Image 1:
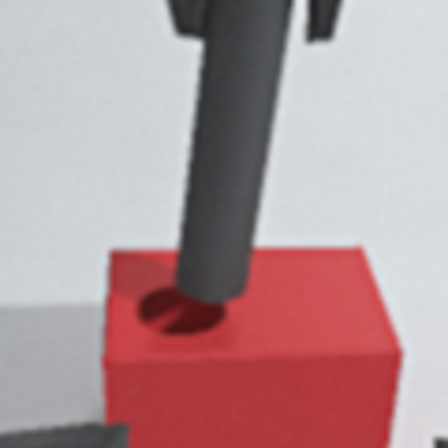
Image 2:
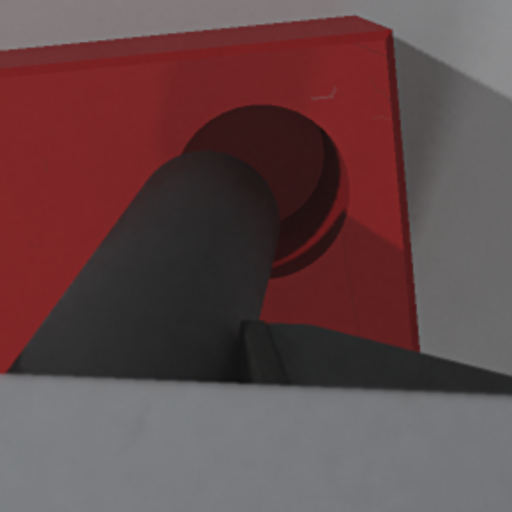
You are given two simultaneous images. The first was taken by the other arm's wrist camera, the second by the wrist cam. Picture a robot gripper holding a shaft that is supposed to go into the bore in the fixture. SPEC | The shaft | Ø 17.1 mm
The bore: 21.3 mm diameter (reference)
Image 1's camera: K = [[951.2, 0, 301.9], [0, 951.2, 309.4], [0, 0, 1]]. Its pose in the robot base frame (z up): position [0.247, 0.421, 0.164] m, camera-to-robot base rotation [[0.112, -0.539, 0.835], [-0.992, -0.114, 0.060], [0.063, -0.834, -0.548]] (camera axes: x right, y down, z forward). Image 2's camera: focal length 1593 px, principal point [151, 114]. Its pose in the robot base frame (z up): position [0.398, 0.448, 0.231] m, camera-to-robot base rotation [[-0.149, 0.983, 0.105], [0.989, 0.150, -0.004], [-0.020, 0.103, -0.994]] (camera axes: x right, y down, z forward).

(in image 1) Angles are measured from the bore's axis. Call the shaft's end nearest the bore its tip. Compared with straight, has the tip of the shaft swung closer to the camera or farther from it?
closer
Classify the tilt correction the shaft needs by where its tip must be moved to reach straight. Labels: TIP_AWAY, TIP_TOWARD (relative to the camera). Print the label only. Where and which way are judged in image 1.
TIP_AWAY
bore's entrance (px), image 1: [181, 309]
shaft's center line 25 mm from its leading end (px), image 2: [182, 274]
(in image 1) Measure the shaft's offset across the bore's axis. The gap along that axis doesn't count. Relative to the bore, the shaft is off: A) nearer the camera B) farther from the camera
B
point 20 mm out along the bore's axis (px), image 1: [180, 233]
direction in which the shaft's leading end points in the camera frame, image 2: [0.13, -0.14, 0.98]
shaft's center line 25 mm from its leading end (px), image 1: [224, 183]
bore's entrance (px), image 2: [260, 192]
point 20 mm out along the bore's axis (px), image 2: [269, 220]
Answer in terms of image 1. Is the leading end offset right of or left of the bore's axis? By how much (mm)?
6.7 mm right
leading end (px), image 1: [210, 283]
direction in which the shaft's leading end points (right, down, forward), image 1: [-0.17, 0.85, 0.50]
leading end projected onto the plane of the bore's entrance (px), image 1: [210, 304]
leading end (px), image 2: [206, 222]
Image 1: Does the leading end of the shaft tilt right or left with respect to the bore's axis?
left
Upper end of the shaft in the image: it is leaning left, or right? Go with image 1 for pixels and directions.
right
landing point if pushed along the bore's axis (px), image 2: [205, 214]
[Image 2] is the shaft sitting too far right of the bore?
no
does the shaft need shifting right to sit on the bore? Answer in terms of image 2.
yes
